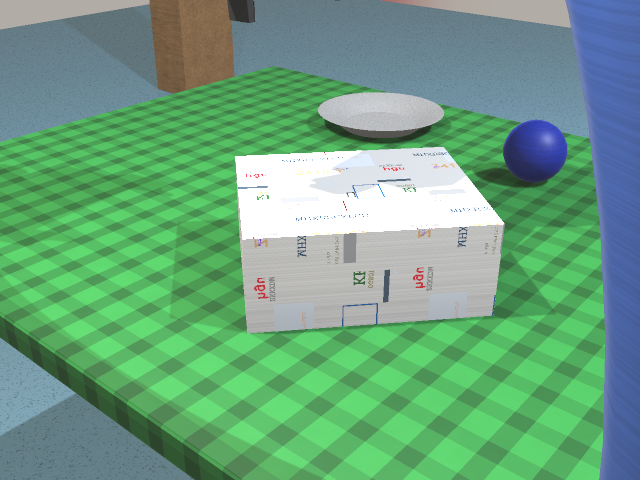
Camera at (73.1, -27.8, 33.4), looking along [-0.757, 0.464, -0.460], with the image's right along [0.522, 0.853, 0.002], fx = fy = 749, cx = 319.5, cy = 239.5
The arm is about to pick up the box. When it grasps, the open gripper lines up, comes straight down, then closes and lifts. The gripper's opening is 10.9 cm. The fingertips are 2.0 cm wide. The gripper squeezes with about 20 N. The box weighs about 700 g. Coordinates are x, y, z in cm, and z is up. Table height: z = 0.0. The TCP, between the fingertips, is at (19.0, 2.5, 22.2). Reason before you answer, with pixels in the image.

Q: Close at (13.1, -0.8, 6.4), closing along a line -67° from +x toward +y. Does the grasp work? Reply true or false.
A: Open fingertips: (189, 194) and (267, 158)
Their height above the table: 6.4 cm
Way in: clear.
The fingers overlap it by 1.9 cm from their tips.
They meet a corner or a slope.
That's too steep for friction to hold.
Answer: false
